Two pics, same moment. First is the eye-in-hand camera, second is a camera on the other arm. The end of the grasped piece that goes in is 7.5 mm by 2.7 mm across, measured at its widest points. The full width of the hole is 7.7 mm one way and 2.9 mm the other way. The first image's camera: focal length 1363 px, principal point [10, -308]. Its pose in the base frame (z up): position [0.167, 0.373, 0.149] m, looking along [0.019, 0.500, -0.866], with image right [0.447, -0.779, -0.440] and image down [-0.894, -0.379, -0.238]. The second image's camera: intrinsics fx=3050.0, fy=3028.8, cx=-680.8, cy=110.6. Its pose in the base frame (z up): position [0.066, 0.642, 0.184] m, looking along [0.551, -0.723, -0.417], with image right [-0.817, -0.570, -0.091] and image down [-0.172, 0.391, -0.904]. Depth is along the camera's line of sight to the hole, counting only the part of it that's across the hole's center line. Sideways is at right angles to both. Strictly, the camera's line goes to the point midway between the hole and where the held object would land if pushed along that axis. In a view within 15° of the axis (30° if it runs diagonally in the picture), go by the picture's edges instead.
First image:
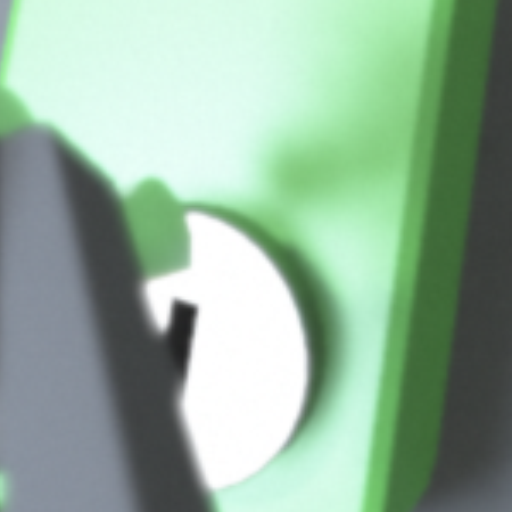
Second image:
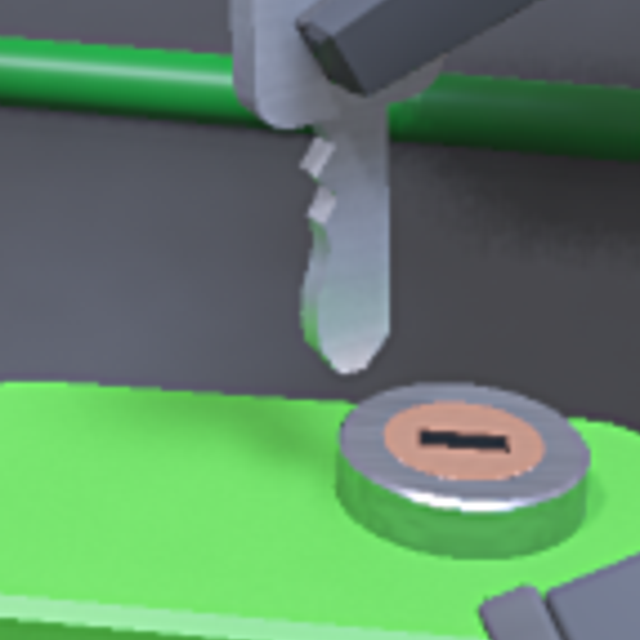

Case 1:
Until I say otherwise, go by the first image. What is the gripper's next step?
Tilt the grasped piece's rear end 2° down in the image and 3° farther from the camera, pivoting on its tip. Turn it 33° clockwise, as seen from its rear end. Move the grasped piece 8 mm down in the image and 6 mm farther from the camera. Then push it straight in.
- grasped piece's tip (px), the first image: [173, 224]
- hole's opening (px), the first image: [178, 346]
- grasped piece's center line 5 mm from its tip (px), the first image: [153, 227]
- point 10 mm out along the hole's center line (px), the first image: [134, 370]
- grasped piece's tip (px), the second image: [344, 365]
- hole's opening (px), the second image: [463, 441]
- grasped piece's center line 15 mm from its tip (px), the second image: [341, 216]
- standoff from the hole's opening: 7 mm
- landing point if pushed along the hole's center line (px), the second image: [340, 431]
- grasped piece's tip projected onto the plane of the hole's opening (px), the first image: [201, 216]
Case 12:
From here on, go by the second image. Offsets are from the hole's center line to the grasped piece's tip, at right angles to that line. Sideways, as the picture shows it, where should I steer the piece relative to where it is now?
Further right
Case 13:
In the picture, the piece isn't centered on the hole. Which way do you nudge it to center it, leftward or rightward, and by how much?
Rightward, 10 mm
